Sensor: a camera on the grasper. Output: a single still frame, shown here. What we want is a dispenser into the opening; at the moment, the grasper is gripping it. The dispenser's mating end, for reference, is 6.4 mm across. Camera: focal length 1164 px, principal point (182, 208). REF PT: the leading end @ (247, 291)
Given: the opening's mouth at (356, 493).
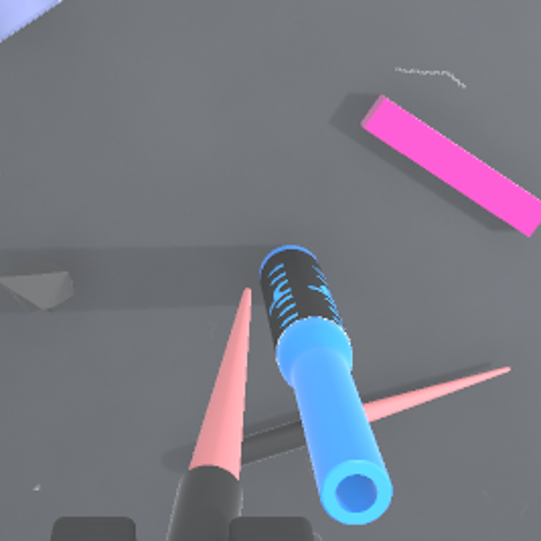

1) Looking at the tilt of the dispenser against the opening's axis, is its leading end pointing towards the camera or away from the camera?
Towards
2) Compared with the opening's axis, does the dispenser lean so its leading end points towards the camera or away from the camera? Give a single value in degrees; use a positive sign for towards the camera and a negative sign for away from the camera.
+6
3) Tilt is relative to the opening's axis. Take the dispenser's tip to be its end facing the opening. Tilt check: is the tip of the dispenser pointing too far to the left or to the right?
right
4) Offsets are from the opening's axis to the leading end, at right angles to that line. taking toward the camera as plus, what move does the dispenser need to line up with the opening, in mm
-41 mm
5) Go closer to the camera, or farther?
Farther.
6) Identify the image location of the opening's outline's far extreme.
(360, 512)
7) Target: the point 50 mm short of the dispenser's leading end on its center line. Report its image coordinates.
(214, 471)
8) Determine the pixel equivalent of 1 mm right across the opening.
5.8
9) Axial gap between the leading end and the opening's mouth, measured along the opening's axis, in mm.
4 mm
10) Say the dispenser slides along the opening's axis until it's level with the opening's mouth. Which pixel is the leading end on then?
(246, 284)
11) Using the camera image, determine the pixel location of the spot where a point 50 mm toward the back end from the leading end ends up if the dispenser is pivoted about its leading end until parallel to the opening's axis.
(270, 421)
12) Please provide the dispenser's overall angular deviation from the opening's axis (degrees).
11 deg
